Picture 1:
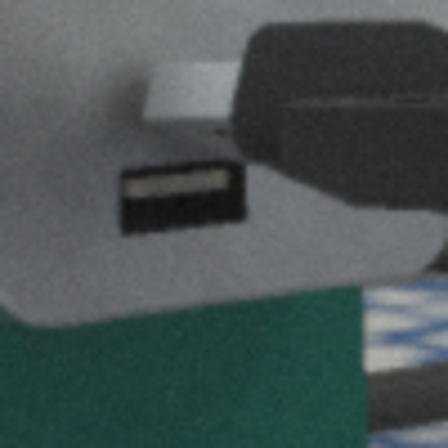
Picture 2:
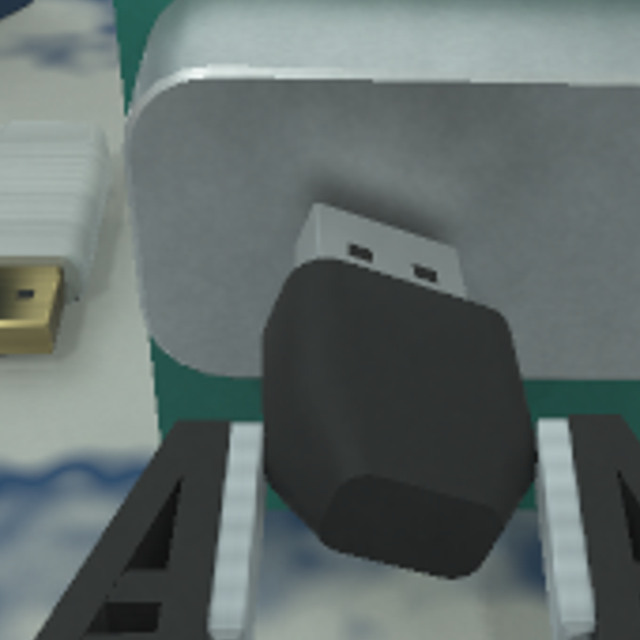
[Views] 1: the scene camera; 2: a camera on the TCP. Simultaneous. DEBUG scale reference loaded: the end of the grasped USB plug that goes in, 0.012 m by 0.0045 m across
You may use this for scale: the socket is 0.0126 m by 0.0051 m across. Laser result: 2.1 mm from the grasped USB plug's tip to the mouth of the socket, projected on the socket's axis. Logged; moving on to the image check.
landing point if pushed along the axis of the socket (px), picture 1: (185, 114)
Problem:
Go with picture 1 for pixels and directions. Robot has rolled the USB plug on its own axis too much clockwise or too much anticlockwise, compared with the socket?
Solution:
clockwise
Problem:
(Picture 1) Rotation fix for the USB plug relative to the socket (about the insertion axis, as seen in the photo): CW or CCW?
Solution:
CCW
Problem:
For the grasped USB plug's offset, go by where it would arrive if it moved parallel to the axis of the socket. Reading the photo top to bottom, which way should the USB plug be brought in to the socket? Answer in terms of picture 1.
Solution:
Toward the bottom
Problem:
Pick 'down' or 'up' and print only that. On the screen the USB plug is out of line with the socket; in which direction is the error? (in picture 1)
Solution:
up
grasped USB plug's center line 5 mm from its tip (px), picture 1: (247, 115)
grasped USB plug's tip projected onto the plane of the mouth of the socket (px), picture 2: (376, 233)
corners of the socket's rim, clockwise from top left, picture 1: (118, 169), (245, 156), (247, 222), (119, 237)
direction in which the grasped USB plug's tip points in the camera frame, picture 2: [-0.13, -0.61, 0.78]
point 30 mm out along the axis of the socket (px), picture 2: (368, 550)
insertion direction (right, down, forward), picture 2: [-0.06, -0.62, 0.78]
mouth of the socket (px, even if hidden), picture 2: (371, 298)
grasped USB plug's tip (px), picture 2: (376, 247)
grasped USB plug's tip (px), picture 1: (202, 114)
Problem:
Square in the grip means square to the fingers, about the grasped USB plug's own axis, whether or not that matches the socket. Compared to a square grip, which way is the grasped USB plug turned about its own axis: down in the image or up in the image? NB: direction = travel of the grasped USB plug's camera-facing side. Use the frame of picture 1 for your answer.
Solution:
up
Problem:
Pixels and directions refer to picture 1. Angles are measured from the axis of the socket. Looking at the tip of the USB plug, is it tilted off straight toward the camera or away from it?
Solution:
Toward
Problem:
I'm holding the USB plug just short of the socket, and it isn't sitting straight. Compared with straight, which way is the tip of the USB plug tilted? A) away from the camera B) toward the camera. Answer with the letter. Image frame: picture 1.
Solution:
B
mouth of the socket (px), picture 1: (184, 196)
